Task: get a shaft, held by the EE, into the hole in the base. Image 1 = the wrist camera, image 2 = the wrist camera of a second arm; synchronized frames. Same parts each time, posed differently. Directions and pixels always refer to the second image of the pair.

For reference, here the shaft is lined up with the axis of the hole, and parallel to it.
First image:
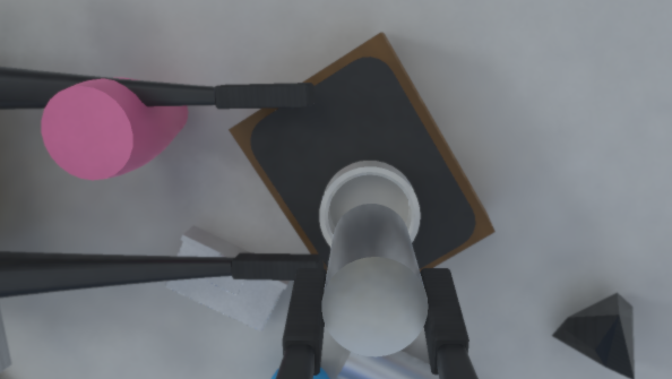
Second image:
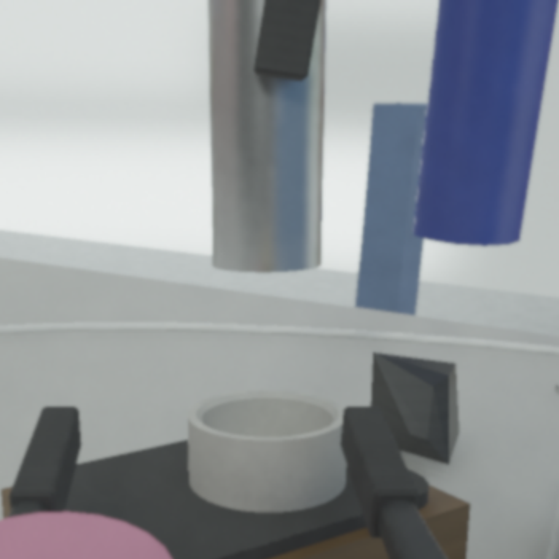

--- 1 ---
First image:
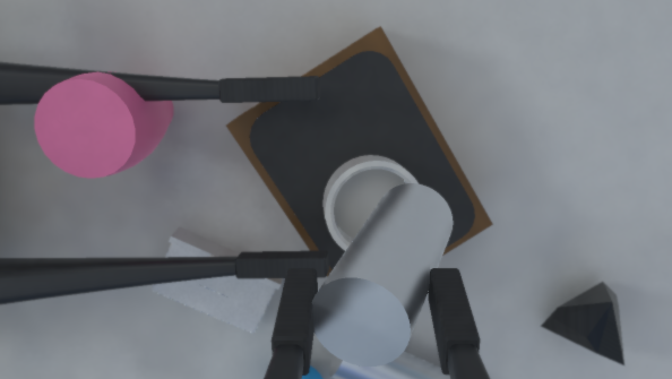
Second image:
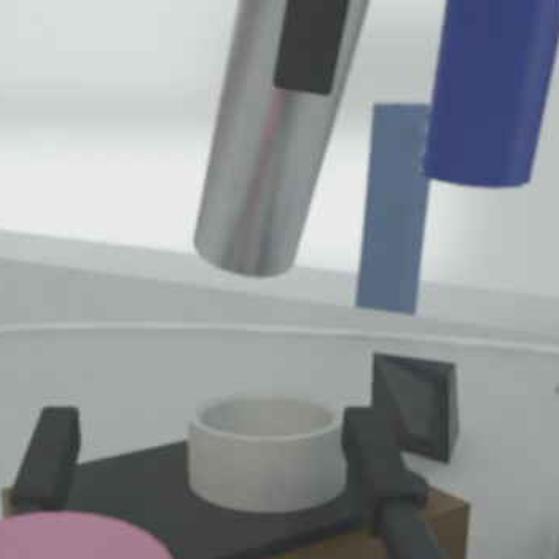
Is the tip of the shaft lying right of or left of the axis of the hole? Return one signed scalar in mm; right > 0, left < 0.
-4
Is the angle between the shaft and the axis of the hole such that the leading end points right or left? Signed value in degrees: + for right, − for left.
-12.6
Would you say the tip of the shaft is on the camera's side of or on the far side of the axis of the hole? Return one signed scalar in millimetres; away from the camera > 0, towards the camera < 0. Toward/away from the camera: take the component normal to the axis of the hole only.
5
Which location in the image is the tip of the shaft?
(244, 248)
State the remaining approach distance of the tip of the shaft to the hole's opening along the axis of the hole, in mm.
28 mm

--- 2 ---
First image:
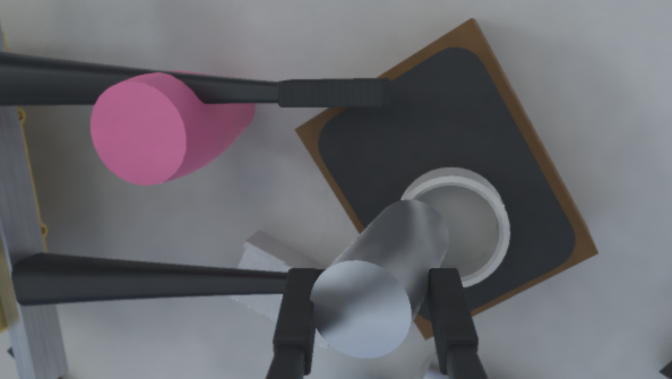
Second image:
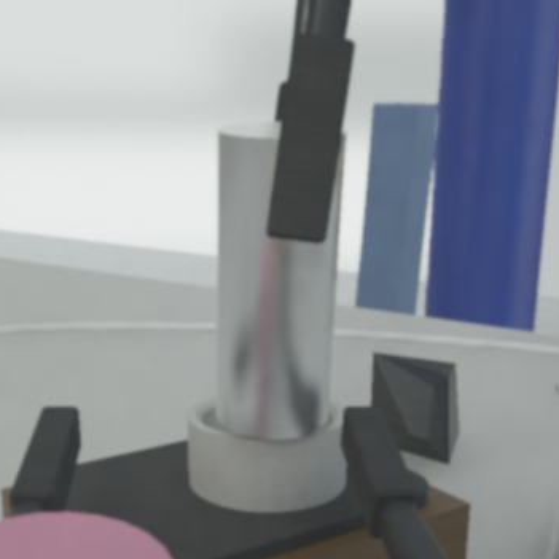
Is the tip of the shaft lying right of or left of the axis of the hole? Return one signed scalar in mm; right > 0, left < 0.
1
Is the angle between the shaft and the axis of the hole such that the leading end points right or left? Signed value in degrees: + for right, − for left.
-1.7
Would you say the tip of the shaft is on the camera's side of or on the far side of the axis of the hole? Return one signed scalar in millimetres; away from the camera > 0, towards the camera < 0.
-9
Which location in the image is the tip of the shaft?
(271, 412)
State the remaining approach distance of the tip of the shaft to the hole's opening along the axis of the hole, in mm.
3 mm
